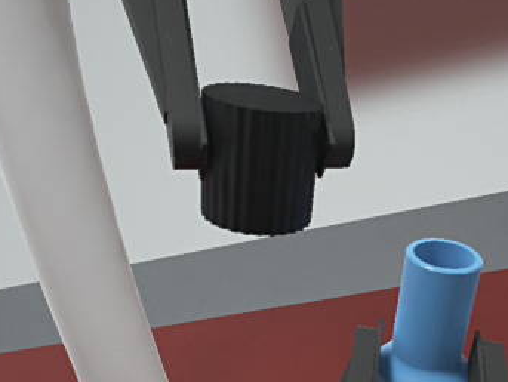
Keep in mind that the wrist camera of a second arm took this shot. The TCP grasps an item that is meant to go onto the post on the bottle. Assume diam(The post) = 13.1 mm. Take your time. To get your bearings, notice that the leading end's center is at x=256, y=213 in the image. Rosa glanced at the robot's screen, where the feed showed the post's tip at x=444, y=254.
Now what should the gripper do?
Tilt the item's tail end 3 degrees left, pivoting on its leading end. Shift the item 32 mm right and 3 mm closer to the camera. Then slide it straight on.
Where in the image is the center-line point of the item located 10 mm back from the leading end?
x=260, y=155
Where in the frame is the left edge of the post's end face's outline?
x=406, y=250
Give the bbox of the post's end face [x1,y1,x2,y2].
[406, 238, 482, 272]
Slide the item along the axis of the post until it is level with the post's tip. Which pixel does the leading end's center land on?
x=256, y=228
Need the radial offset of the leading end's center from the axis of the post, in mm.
32
